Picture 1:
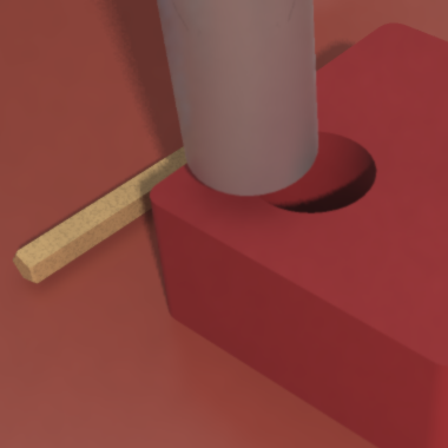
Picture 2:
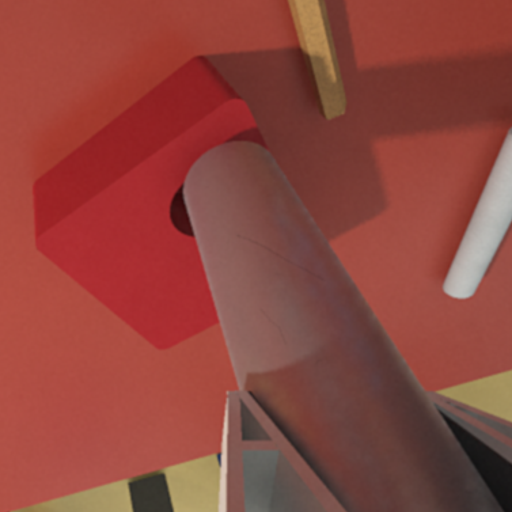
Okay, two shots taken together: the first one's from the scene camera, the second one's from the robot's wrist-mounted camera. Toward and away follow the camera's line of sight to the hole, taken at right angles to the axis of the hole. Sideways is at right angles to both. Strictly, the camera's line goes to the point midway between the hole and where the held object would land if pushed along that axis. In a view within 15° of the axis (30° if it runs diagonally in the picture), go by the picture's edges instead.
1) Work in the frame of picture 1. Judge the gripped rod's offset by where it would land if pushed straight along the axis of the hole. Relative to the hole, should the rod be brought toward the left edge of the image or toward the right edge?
It should be brought toward the right edge.
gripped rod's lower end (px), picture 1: x=251, y=146
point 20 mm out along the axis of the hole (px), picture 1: x=310, y=101
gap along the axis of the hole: 9.2 mm
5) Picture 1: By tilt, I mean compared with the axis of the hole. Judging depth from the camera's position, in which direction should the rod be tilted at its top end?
Away from the camera's position
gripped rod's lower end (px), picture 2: x=229, y=185
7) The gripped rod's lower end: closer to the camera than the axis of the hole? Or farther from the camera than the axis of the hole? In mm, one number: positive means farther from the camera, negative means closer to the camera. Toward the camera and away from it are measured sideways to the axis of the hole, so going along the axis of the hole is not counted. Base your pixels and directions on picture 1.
-1.8
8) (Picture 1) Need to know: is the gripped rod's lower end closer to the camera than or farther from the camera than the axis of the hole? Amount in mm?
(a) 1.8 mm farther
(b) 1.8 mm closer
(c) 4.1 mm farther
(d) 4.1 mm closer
b
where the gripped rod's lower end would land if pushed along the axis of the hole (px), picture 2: x=220, y=170
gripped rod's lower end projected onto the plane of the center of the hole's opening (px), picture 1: x=253, y=177
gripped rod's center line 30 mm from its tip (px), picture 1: x=240, y=43
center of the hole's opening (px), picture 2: x=210, y=204
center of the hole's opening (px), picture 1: x=311, y=170
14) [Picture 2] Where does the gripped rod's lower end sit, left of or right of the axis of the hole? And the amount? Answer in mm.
right, 8.7 mm
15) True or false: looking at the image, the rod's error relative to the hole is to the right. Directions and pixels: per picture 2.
True
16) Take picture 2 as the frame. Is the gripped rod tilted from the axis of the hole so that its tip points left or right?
right
